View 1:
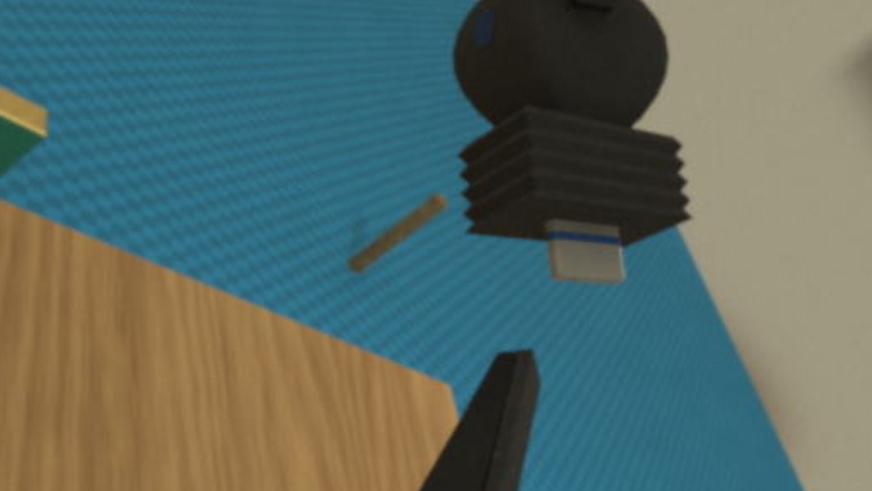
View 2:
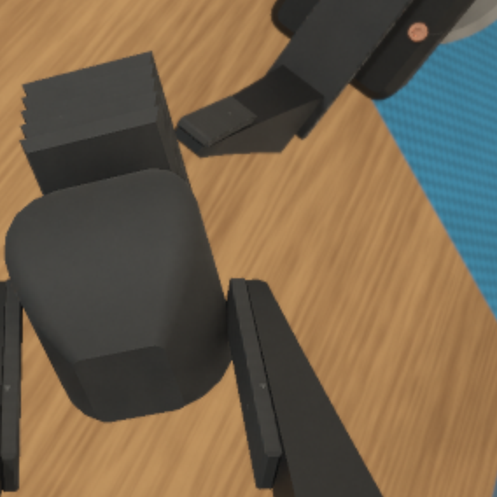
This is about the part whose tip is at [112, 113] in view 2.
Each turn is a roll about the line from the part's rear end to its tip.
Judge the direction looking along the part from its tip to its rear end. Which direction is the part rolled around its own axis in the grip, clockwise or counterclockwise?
clockwise
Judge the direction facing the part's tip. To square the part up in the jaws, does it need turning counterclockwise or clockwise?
counterclockwise
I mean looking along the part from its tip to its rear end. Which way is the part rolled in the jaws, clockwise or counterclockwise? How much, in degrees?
17° clockwise
